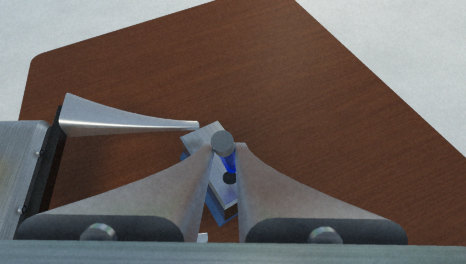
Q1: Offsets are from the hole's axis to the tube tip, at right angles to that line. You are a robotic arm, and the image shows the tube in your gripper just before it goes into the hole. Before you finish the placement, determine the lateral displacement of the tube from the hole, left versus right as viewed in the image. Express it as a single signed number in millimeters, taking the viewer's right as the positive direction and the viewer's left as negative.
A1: +1.3 mm

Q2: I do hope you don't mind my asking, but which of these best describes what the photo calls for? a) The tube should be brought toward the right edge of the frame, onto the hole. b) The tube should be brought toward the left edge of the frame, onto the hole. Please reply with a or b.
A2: b

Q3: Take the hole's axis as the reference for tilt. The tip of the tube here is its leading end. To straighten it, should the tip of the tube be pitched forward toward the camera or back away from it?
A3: The tip should be pitched forward toward the camera.

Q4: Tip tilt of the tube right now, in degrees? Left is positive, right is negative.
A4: -7°

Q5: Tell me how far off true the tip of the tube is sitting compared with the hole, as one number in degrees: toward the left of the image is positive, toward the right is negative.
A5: -7°
